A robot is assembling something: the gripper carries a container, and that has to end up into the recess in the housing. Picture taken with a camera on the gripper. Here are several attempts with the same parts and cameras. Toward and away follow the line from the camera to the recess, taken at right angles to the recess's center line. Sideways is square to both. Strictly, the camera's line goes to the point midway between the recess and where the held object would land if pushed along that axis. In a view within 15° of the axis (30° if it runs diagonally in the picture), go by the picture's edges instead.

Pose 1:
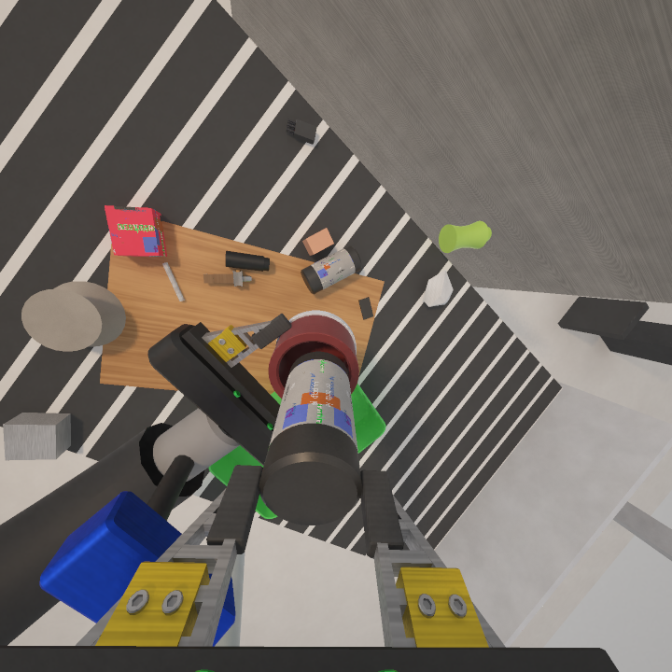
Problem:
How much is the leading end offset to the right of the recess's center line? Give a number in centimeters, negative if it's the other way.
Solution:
0.34

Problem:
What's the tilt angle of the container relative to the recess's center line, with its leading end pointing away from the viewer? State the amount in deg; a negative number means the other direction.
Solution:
0

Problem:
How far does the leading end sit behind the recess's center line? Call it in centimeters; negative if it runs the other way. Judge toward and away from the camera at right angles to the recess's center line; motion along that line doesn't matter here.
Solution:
0.09

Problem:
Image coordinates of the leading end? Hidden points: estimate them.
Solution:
(319, 376)

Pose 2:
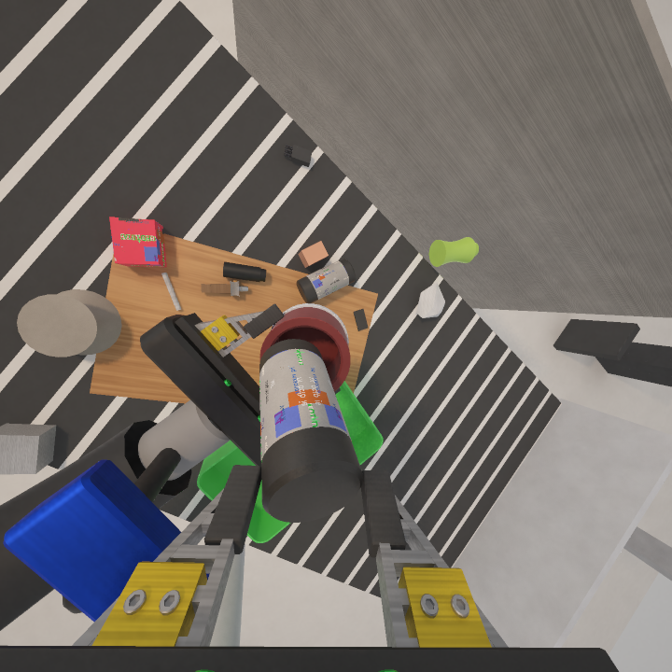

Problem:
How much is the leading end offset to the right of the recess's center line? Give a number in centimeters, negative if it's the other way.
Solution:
-0.82

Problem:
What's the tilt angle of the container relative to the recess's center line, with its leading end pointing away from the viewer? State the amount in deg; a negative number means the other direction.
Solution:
-11

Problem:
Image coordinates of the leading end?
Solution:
(291, 363)

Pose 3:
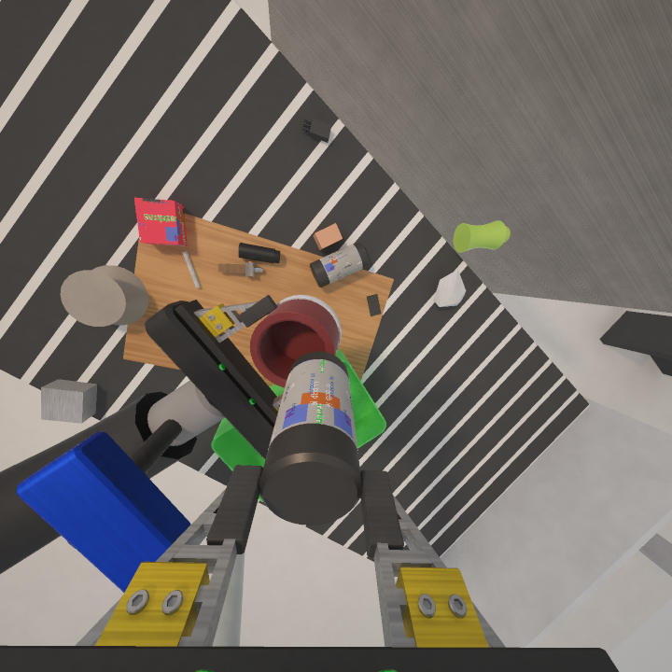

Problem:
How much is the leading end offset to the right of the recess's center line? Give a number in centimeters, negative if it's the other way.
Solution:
2.22

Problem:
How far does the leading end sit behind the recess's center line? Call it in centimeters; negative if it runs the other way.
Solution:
0.16

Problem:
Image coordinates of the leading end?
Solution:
(318, 376)

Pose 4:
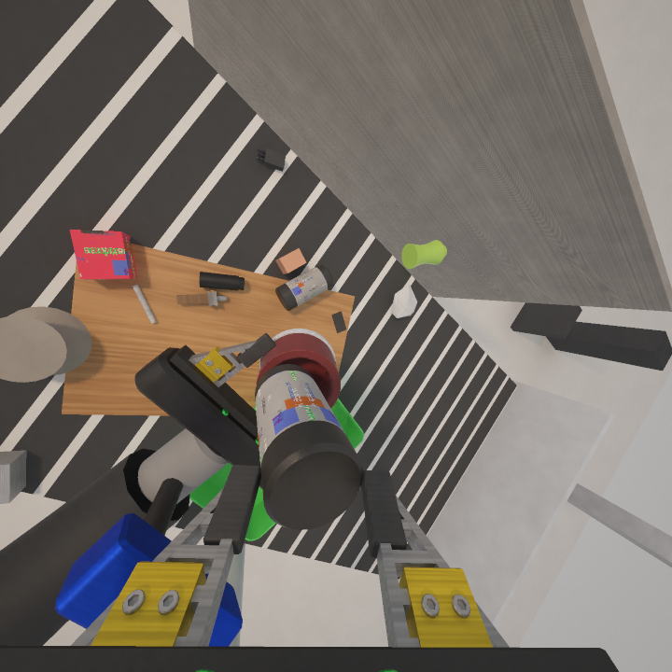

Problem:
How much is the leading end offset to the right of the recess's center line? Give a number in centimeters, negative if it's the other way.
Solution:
-0.92

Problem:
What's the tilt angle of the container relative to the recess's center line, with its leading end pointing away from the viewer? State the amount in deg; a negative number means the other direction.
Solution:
5

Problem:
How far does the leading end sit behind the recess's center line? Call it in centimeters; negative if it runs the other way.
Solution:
-0.55

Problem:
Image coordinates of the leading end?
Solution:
(285, 390)

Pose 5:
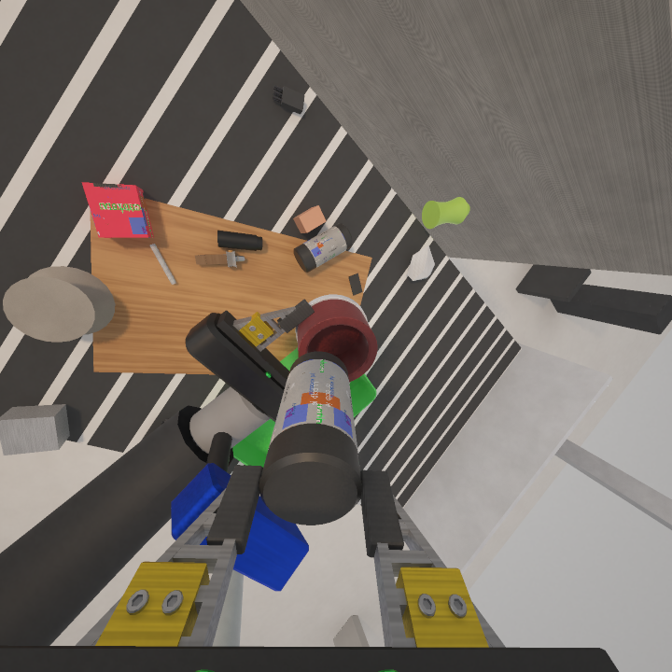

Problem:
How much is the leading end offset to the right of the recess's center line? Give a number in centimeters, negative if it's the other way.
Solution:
-1.64

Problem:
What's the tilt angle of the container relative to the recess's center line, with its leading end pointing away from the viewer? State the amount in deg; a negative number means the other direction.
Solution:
7

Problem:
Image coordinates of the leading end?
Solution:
(318, 376)

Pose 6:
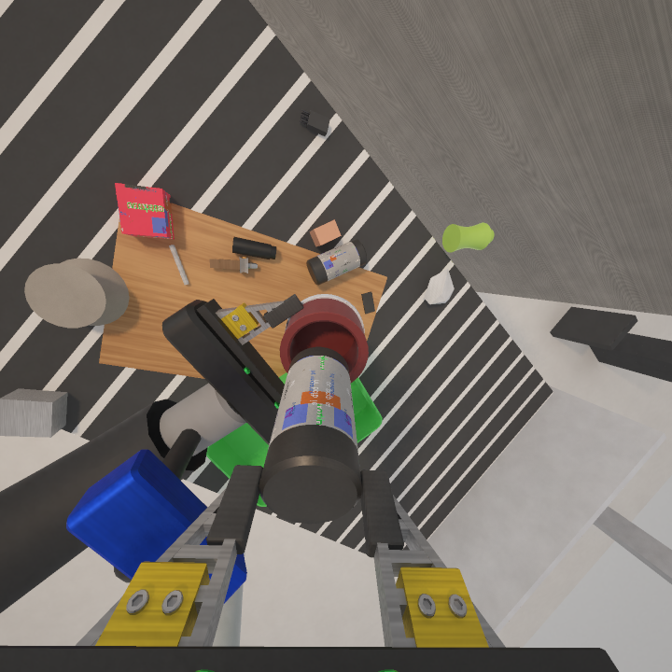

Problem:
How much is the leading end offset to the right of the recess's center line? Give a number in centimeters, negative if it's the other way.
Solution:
-0.27

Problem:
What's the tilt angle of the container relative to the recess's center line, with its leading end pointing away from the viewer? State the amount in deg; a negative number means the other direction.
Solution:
-3

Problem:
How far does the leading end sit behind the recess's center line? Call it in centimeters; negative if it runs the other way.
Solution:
0.77

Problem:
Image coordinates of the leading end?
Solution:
(319, 371)

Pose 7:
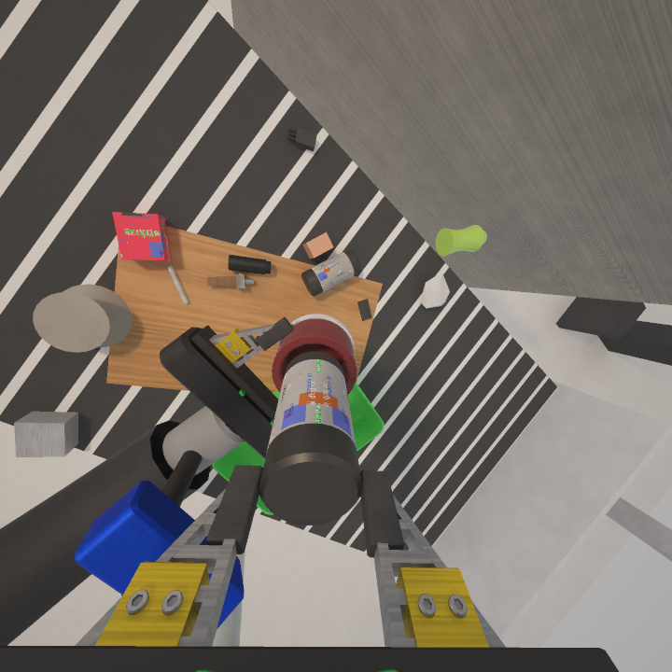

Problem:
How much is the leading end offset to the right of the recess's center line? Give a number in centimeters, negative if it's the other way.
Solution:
0.01

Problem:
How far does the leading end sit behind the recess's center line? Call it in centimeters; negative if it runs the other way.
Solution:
-0.51

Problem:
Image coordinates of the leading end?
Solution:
(314, 376)

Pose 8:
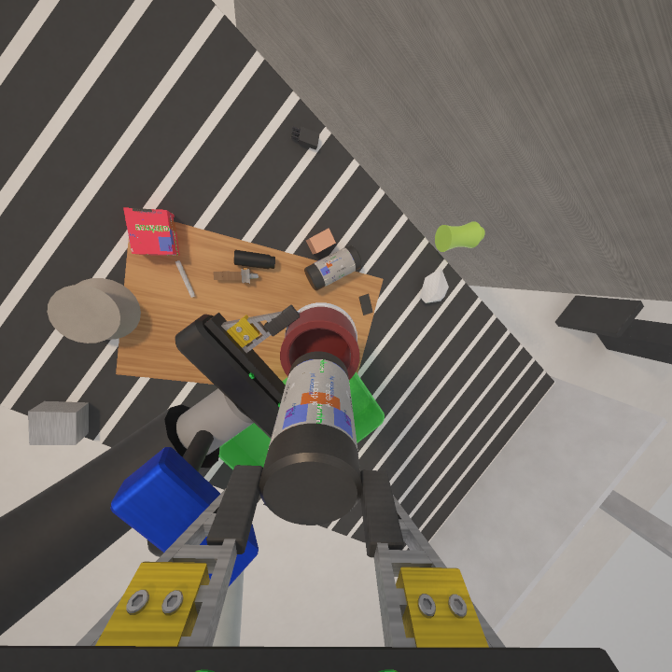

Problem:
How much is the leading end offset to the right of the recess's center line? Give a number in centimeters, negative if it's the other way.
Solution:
0.00

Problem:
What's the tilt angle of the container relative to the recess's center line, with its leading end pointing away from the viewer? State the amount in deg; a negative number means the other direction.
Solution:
0

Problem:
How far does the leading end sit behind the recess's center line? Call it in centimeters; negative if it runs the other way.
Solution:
0.00

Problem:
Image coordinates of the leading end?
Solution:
(318, 376)
